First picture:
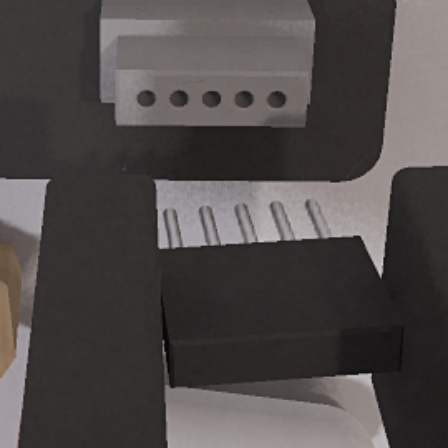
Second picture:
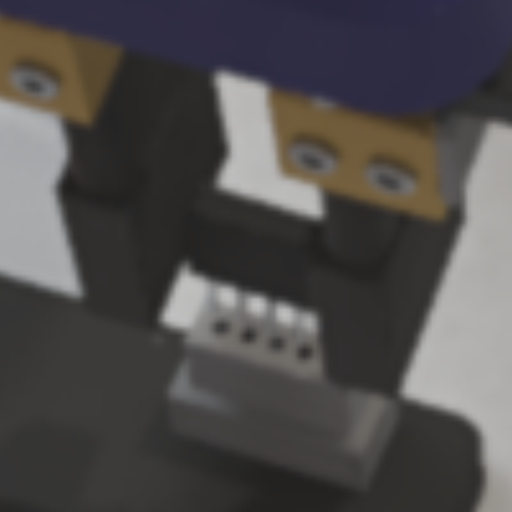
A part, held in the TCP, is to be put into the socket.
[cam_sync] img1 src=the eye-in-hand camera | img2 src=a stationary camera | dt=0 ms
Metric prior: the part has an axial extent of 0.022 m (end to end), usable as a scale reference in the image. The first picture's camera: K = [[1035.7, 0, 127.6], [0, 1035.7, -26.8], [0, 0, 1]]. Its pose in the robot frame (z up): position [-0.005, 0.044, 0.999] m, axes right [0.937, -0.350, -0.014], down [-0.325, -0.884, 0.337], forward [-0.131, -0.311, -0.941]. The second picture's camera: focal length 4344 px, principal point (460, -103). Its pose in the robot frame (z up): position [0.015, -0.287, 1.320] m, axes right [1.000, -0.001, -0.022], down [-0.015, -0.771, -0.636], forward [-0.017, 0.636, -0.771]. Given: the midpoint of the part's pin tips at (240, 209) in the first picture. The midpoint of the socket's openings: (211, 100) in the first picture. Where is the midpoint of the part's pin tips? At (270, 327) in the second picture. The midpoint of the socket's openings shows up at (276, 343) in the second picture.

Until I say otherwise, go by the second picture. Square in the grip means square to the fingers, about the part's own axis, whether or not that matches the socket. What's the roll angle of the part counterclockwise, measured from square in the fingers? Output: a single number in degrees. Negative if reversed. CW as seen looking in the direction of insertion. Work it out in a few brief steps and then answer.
Across its leading end, its midline runs from (206, 307) to (333, 348)
Square in the fingers, that would run from (206, 307) to (333, 348)
So it's rolled about 0°
=> 0

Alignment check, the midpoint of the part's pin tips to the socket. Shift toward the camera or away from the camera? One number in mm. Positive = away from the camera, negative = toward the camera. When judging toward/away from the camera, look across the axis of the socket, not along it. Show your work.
The second picture: leading end at (270, 327), socket at (276, 343)
The first picture: leading end at (240, 209), socket at (211, 100)
Let g be the gap along the axis, d the offset away from the second picture's camera, and s the offset to the right in the second picture
s ≈ -0.5 mm
In the second picture it looks 1.8 mm out along the axis: 0.56 g + 0.83 d = 1.8
In the first picture it looks 10.9 mm out along the axis: 0.45 g - 0.85 d - 0.28 s = 10.9
Solving: g = 12.3 mm, d = -6.1 mm
=> 6.1

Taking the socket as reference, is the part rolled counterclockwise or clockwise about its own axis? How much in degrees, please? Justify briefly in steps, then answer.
Across its leading end, its midline runs from (206, 307) to (333, 348)
Matched to the socket, that would run from (207, 305) to (333, 349)
So it's rolled about 2° counterclockwise
=> counterclockwise, 2°

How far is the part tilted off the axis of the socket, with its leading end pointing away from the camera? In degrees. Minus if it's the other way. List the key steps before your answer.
If it were straight, the part would be seen about 34° from end-on
It's seen about 33° from end-on
Its back end leans 34 - 33 = 1° toward the camera, so its leading end points away from the camera
=> 1

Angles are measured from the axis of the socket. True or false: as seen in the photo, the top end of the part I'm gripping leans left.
False

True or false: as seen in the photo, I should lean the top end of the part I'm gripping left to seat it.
True
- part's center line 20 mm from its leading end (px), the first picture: (283, 345)
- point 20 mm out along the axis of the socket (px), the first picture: (225, 201)
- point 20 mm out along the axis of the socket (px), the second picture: (266, 244)
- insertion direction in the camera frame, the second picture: [0.02, 0.64, 0.77]
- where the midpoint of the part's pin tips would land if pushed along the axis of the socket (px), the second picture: (276, 387)
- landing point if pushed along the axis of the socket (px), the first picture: (230, 146)
